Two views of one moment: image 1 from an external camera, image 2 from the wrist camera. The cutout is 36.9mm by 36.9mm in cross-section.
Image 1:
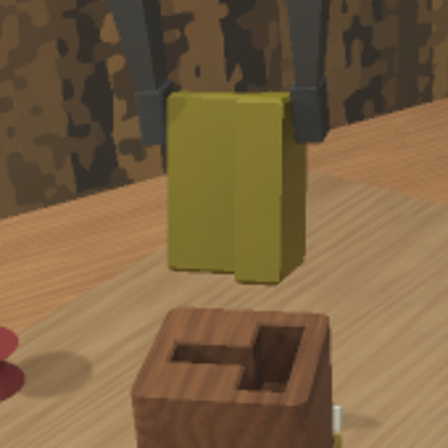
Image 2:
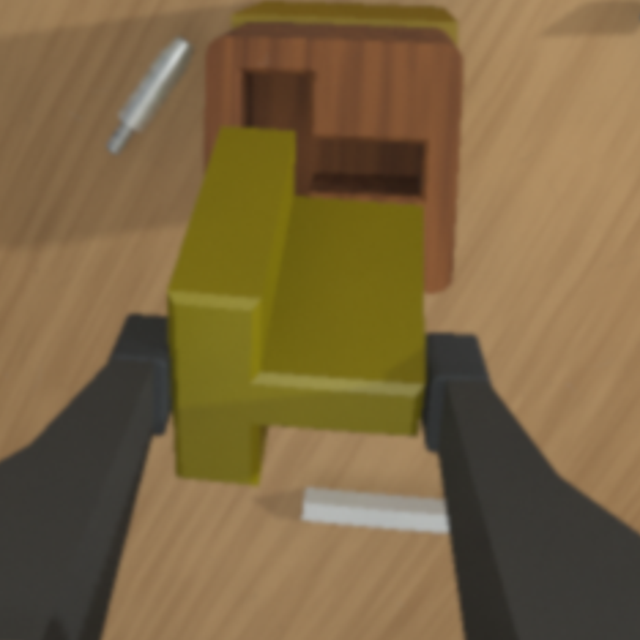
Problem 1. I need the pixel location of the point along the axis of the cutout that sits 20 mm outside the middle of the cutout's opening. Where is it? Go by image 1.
(229, 294)
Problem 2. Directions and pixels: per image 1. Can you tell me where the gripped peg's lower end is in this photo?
(232, 272)
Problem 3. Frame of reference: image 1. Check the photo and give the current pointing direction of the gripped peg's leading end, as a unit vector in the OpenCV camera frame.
[-0.02, 0.98, 0.20]
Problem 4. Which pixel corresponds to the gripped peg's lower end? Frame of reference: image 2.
(321, 218)
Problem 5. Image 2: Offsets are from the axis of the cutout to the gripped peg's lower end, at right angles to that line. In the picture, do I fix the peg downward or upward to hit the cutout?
Fix it upward in the picture.
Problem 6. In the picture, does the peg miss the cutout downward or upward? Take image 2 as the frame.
It misses downward in the picture.
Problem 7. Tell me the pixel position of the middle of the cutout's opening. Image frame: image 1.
(233, 353)
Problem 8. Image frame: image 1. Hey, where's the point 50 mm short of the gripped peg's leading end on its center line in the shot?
(234, 98)
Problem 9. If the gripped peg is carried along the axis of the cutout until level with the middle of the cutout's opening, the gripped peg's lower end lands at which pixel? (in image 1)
(237, 345)
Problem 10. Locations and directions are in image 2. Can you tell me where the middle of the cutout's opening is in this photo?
(330, 167)
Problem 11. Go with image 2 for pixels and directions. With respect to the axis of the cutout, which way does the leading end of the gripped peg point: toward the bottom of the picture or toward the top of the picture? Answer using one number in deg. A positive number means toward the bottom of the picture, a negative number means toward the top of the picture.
-18
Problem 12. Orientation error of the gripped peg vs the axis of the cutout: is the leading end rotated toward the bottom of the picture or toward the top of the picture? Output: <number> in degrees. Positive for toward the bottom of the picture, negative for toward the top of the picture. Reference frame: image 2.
-18
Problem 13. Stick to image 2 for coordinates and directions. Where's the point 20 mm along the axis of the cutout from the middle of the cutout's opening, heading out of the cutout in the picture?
(325, 188)
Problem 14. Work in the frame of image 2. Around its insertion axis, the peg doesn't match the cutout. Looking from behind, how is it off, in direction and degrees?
Clockwise by 2°
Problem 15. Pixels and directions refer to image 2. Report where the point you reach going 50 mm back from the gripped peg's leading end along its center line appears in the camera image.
(295, 401)
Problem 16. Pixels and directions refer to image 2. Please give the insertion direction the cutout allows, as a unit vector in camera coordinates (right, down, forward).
[0.03, -0.14, 0.99]
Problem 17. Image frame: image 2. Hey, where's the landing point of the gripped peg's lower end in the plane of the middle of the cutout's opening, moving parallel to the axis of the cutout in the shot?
(328, 189)
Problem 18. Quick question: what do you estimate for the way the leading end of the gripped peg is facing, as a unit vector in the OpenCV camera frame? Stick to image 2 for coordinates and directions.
[0.05, -0.44, 0.90]
